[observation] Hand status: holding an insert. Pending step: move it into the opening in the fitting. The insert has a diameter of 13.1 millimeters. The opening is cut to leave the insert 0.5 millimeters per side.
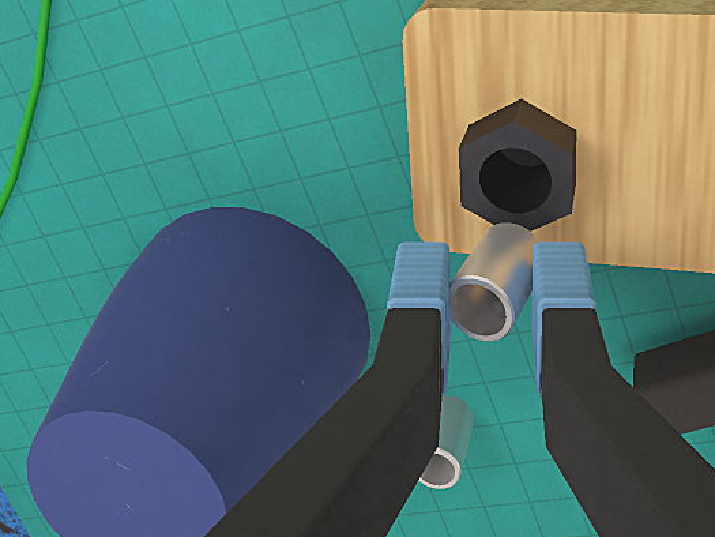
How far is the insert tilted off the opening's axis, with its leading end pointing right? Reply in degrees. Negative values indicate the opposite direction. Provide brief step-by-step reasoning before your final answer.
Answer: Leading end at [512, 253]
10 mm back along its center line: [494, 283]
If it were straight, that would be at [504, 284]
The difference has a component of 10.4 px left
At about 5.61 px/mm, that's 10.4 / 5.61 = 1.9 mm
Its back end leans asin(1.9 / 10) = 11° that way, so its leading end points right
Answer: 11

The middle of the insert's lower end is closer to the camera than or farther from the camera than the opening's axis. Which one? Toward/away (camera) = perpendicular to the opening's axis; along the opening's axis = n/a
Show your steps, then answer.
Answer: Leading end at [512, 253], opening at [515, 180]
Gap along the axis ≈ 6.0 mm
Pushed straight in, it lands at [517, 236]
Its miss has a component of 52.5 px farther from the camera
Scale that way ≈ 4.46 px/mm
Offset = 52.5 / 4.46 = 11.8 mm
Answer: farther

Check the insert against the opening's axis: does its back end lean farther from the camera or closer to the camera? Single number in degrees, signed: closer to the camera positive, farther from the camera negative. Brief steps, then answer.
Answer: Leading end at [512, 253]
10 mm back along its center line: [494, 283]
If it were straight, that would be at [504, 284]
The difference has a component of 2.1 px farther from the camera
At about 4.66 px/mm, that's 2.1 / 4.66 = 0.5 mm
Its back end leans asin(0.5 / 10) = 3° that way, so its leading end points closer to the camera
Answer: -3

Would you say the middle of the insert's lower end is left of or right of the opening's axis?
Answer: right
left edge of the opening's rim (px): [479, 170]
